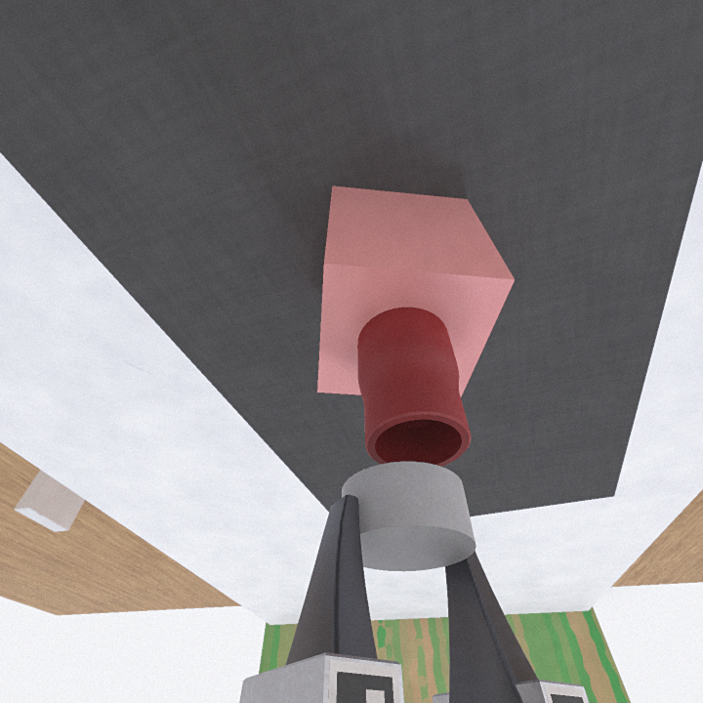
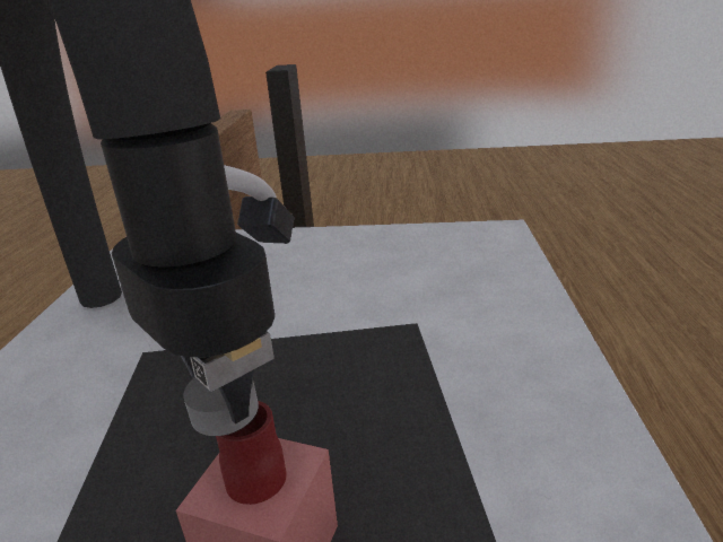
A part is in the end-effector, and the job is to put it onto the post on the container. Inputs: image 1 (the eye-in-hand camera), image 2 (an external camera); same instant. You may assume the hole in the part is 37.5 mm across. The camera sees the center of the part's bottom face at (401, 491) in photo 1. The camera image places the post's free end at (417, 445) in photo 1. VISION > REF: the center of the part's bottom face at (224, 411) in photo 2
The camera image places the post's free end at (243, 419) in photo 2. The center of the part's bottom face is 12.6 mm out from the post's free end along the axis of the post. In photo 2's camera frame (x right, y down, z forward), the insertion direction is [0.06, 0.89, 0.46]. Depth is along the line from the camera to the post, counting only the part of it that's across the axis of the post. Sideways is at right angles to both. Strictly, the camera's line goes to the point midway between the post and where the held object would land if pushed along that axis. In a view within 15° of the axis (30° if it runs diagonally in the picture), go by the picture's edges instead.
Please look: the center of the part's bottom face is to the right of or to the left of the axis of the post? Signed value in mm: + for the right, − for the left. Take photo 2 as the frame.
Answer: -9.5
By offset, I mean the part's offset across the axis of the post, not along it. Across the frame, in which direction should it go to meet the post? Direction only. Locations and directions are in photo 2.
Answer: right
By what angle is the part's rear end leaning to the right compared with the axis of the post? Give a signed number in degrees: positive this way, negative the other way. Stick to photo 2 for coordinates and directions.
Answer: -1
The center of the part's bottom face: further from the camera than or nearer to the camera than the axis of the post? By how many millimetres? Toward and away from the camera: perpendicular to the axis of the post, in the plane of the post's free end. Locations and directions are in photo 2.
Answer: nearer, 3.0 mm
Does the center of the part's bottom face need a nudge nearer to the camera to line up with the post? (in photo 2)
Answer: no
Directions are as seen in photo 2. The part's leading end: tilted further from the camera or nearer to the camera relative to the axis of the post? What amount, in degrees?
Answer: further, 1°
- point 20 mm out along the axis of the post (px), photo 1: (426, 502)
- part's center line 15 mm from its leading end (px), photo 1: (406, 538)
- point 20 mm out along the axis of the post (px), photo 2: (237, 394)
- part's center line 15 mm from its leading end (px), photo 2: (219, 392)
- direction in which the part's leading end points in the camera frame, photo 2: [0.07, 0.87, 0.48]
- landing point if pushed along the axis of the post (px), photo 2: (228, 426)
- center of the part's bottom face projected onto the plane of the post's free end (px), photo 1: (398, 457)
